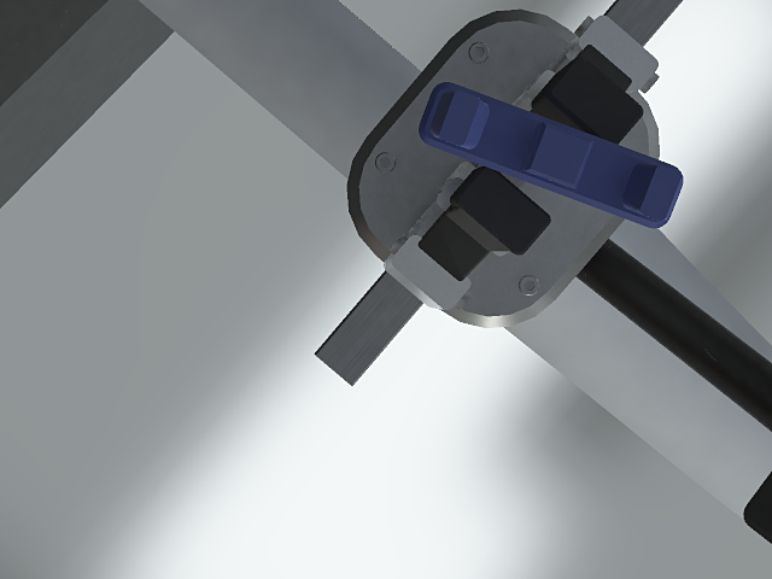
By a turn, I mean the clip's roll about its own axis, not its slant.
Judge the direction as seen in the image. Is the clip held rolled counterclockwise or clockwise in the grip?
counterclockwise
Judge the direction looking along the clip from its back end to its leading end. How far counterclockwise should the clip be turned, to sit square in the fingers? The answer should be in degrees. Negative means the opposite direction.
19.9
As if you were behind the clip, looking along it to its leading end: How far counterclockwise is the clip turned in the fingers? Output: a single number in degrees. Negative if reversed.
-19.9
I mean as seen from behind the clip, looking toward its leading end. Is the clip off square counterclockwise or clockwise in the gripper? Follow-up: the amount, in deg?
clockwise, 19.9 degrees
